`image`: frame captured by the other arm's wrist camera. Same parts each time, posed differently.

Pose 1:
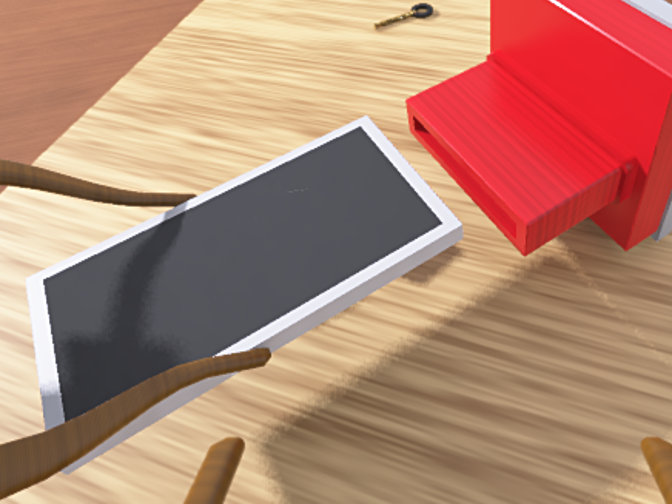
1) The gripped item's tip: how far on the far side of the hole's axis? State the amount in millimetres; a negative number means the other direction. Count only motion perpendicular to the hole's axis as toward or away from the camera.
-3.4
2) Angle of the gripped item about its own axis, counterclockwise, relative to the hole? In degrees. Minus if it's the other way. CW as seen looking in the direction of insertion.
1
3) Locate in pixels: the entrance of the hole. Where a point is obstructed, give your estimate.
[460, 172]
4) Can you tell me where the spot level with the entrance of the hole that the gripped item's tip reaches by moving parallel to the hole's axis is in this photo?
[451, 149]

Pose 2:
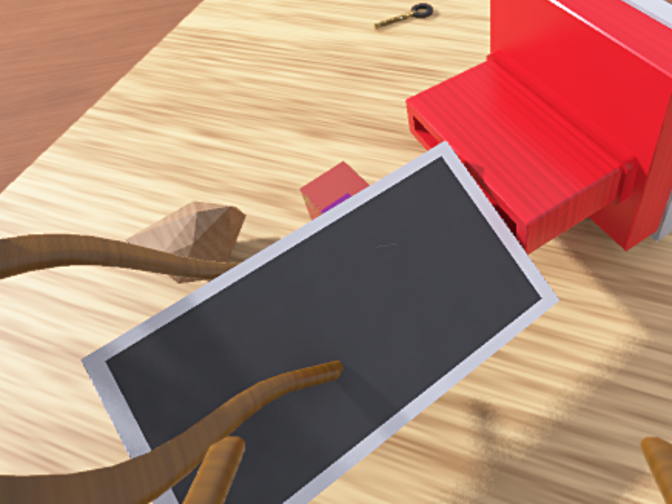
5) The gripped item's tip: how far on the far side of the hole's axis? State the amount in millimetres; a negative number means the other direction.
-14.9
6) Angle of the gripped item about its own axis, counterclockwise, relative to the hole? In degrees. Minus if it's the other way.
-27
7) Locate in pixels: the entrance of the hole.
[460, 172]
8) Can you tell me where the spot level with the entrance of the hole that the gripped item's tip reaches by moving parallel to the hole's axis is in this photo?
[503, 216]

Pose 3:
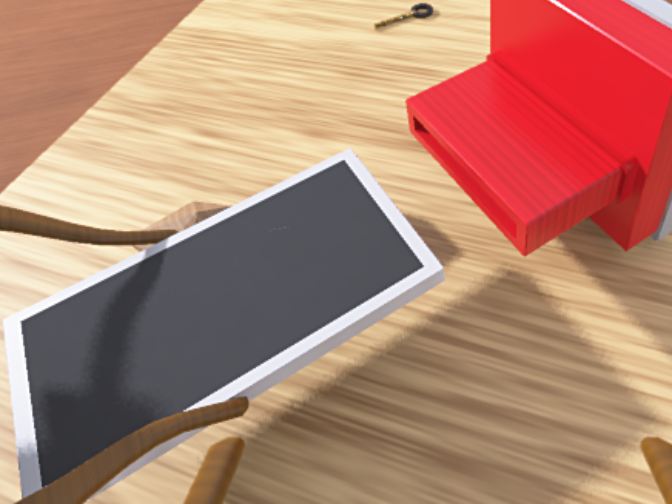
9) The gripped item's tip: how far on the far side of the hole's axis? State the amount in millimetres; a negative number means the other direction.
0.0
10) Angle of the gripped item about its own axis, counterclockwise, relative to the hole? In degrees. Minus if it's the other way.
0
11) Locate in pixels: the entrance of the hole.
[460, 172]
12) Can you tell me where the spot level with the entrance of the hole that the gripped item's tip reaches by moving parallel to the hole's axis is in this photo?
[460, 172]
